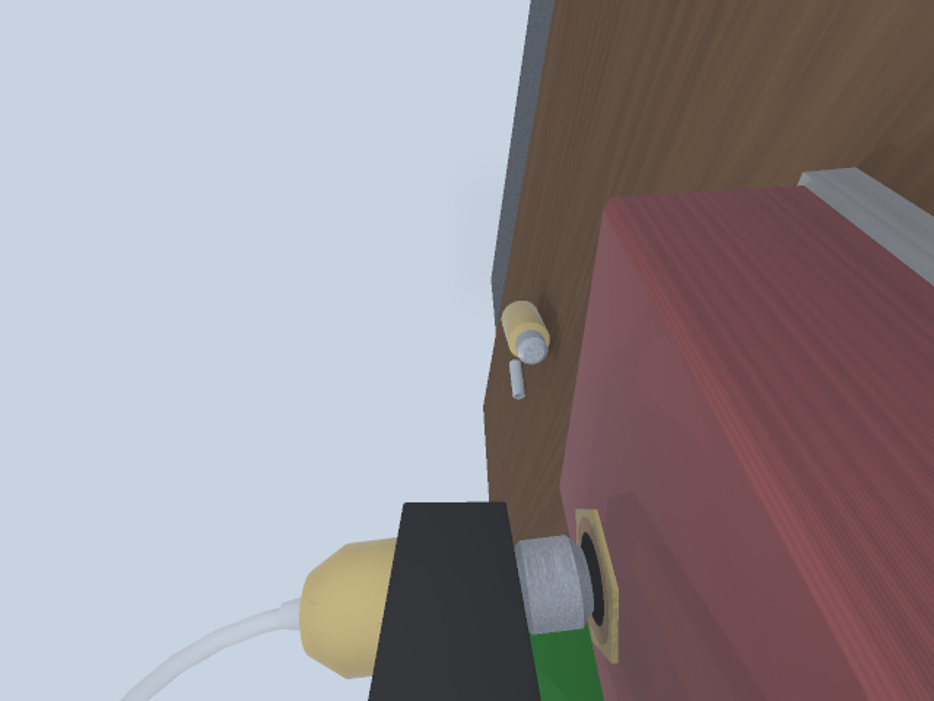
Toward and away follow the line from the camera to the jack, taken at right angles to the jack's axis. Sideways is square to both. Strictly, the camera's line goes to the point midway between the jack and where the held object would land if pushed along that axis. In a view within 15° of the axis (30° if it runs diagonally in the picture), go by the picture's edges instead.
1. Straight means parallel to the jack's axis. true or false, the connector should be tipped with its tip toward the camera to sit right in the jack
false
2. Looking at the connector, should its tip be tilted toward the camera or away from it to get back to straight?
away
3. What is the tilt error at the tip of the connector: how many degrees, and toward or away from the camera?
3° toward the camera
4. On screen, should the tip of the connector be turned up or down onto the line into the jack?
down
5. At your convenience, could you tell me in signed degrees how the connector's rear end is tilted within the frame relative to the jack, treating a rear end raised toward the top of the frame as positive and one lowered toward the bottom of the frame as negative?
-3°
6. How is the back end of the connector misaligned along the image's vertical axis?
Tilted down
